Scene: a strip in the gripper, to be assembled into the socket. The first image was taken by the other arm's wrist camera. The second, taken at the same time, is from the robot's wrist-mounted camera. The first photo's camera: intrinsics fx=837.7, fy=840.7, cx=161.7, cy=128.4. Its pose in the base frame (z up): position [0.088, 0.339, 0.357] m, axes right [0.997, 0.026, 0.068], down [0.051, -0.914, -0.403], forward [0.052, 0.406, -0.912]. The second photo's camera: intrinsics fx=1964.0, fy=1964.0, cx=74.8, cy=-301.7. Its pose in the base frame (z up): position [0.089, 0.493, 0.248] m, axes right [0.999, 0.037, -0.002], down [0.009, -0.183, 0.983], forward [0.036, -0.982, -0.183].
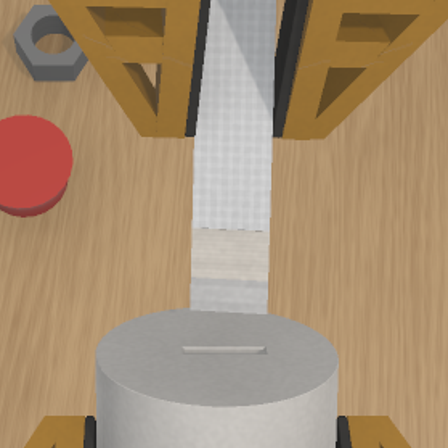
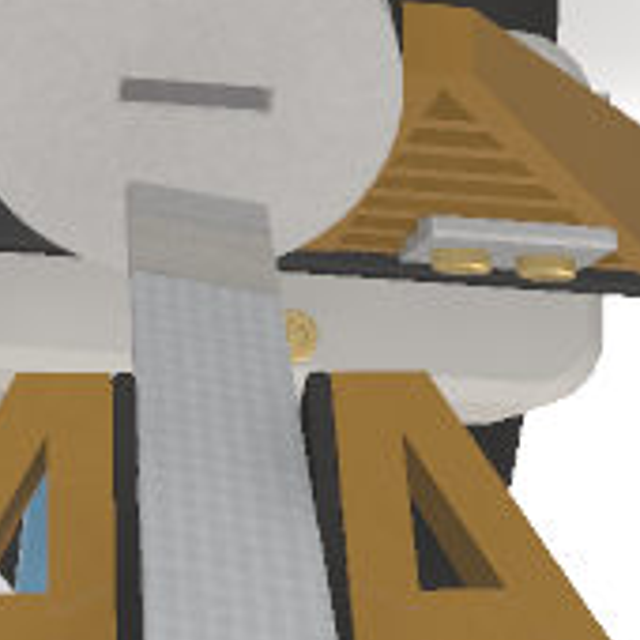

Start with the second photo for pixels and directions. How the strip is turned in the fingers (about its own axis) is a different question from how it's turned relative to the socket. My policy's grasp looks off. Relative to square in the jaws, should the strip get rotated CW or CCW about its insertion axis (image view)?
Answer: CCW

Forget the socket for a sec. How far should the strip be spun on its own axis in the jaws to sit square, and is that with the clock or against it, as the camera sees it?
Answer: 12 degrees against the clock

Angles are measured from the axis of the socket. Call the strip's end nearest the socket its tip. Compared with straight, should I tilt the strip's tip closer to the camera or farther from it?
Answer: Closer to the camera.

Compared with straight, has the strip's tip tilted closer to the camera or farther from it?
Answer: Farther from the camera.

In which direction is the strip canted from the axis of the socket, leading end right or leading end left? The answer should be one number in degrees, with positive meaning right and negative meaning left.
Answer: -2

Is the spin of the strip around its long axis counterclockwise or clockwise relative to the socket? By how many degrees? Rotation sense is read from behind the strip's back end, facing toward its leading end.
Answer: 8 degrees clockwise

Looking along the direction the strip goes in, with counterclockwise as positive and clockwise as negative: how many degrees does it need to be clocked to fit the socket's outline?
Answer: 8°

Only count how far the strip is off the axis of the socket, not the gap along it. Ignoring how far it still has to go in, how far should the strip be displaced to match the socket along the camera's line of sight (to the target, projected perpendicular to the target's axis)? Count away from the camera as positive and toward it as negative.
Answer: -3.6 mm

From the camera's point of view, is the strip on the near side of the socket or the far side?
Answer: The far side.
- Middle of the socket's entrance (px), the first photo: (224, 350)
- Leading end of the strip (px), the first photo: (228, 310)
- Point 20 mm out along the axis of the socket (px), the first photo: (226, 194)
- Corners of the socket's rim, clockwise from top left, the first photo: (184, 347), (263, 347), (265, 353), (184, 353)
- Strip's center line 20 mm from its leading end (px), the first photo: (232, 145)
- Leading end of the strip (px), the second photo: (195, 198)
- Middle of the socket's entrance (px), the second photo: (194, 96)
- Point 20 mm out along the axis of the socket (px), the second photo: (204, 287)
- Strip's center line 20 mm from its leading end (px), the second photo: (215, 391)
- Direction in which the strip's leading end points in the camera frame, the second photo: [0.00, -0.30, 0.95]
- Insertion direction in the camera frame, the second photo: [0.03, -0.37, 0.93]
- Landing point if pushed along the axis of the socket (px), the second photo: (193, 141)
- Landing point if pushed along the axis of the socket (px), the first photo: (228, 362)

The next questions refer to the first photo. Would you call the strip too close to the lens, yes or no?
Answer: Yes

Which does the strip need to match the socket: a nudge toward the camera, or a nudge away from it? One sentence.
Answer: It needs a nudge away from the camera.

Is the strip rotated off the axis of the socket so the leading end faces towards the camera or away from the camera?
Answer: Towards
